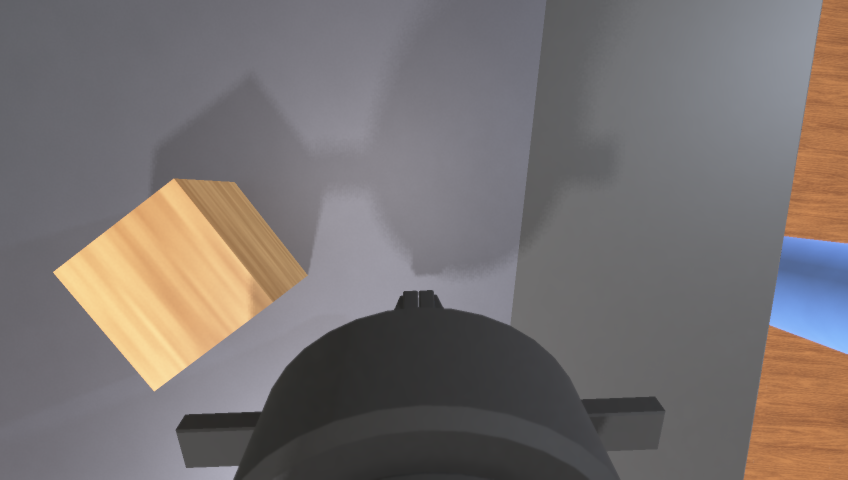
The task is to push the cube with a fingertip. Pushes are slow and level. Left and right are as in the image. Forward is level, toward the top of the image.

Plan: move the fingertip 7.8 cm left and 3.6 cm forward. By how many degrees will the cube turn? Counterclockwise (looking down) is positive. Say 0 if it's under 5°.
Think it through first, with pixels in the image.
The push goes from (418, 306) to (197, 208).
In the image, it goes mostly left.
The center of mass is at (199, 274). Projected to the push's height, it's at (205, 271).
The push's line passes above the center of mass.
Pushing left, above the center of mass, turns it counterclockwise.
Answer: 42
